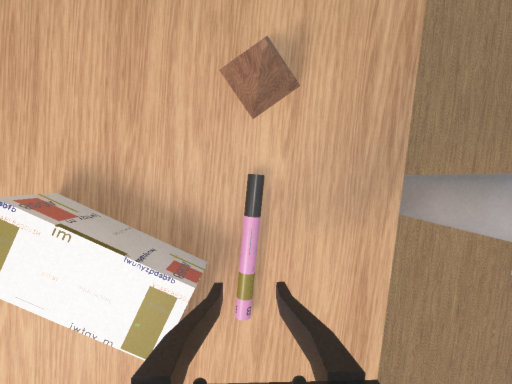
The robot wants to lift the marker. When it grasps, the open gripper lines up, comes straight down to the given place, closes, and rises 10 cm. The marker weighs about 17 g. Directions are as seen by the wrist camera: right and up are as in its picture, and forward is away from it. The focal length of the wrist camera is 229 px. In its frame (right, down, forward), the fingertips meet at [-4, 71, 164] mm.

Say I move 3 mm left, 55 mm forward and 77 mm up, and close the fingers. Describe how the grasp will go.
It's held firmly, and lifts cleanly.
